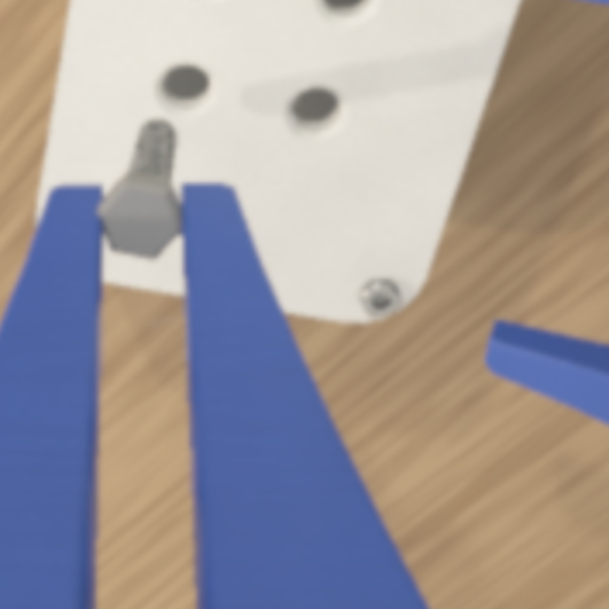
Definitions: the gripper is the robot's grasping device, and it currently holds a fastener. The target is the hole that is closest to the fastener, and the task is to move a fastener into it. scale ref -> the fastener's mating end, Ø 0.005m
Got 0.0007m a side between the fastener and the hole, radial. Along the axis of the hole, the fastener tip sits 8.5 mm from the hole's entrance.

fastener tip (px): (158, 136)
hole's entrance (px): (186, 90)
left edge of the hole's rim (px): (161, 89)
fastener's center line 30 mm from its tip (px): (140, 218)
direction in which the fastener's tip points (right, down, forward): [0.08, -0.28, 0.96]
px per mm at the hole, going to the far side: 7.0
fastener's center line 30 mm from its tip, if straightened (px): (151, 268)
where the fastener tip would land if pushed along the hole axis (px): (159, 106)

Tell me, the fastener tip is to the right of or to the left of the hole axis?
left

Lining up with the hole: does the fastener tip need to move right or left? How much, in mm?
right, 3 mm

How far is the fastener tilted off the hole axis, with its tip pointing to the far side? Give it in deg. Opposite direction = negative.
10.9

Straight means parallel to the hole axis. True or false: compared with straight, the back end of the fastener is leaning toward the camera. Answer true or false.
true

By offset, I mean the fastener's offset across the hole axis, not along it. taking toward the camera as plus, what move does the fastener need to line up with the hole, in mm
+2 mm

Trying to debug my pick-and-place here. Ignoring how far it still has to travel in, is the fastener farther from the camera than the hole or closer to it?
Farther

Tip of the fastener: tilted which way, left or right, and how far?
2.4° to the right
